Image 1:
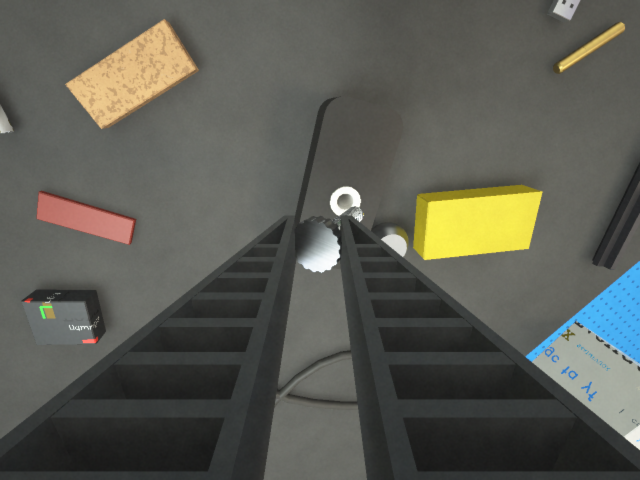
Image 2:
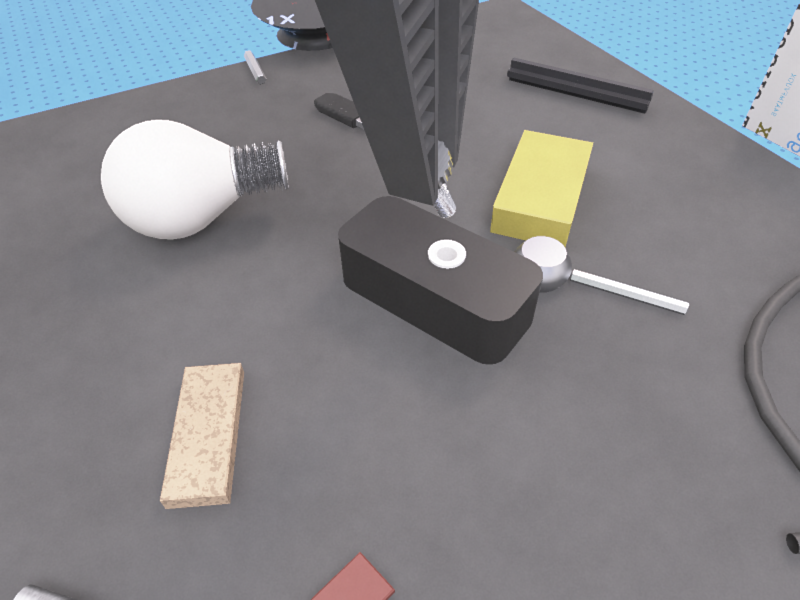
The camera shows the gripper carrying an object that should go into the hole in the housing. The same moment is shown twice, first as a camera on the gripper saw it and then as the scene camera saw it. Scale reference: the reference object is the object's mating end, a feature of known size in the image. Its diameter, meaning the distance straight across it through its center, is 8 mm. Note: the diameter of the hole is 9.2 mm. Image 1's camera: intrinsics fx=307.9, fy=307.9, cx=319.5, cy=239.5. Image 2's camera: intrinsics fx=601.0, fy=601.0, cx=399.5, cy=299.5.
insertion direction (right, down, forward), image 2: [0.01, 0.67, 0.75]

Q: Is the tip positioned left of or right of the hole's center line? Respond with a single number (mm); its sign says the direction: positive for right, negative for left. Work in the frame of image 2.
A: -1.3

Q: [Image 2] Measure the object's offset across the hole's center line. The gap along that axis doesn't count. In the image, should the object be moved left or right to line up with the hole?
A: Right
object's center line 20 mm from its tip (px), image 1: (340, 226)
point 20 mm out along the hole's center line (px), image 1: (353, 214)
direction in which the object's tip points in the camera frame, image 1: [0.42, -0.32, 0.85]
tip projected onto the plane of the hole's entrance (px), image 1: (345, 199)
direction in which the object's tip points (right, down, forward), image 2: [0.26, 0.22, 0.94]
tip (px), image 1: (355, 214)
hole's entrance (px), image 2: (447, 252)
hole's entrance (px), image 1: (345, 202)
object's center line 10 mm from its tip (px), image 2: (441, 200)

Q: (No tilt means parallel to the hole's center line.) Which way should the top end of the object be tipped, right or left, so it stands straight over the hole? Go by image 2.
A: It should be tipped right.

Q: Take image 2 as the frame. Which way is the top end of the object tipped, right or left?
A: It's tipped left.
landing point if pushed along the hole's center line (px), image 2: (444, 251)
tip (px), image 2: (446, 209)

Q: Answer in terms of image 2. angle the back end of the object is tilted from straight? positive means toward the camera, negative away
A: +29°

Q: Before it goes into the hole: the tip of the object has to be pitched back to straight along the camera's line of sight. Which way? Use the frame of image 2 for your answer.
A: Toward the lens
